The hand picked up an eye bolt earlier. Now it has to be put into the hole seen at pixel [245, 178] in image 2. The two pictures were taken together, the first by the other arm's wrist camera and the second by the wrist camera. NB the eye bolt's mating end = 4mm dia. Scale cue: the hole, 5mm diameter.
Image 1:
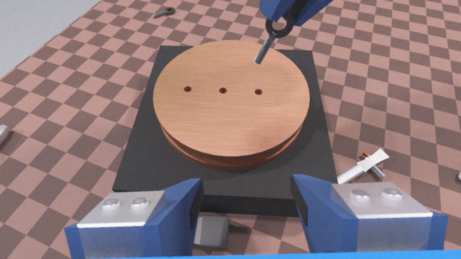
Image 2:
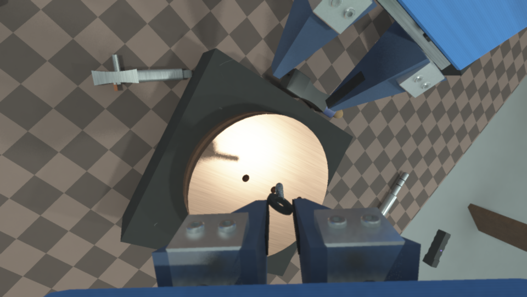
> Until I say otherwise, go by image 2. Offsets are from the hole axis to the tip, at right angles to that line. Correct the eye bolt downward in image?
Yes
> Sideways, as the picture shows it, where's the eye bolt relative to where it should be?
Too far right
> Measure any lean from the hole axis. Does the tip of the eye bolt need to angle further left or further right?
Further left
